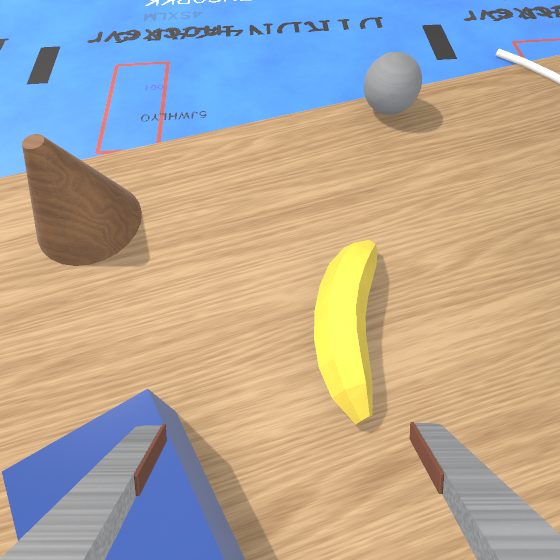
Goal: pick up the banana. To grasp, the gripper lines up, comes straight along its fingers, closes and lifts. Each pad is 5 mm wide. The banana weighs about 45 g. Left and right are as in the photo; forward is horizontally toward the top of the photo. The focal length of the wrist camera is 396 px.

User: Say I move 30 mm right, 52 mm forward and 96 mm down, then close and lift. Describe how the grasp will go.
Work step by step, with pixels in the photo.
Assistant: Open fingertips: (278, 360) and (402, 359)
Their height above the table: 7 mm
Way in: clear.
The fingers overlap it by 21 mm from their tips.
Width at the pads: 27 mm
Once gripped, the pads press on it head-on.
Weight: about 45 g
Center of mass: (346, 315)
The pads can hold that.
Answer: It's held firmly, and lifts cleanly.

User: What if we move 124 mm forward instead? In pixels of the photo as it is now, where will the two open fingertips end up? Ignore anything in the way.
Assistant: (206, 132) and (363, 129)
